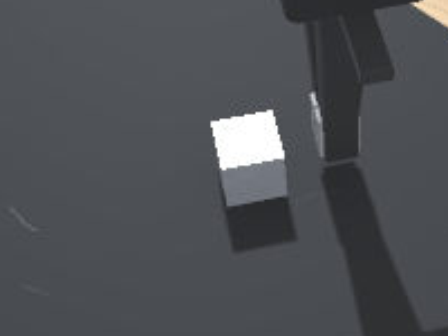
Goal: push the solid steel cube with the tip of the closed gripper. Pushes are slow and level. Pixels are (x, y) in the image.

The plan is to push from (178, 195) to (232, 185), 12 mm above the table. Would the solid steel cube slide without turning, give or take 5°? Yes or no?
No
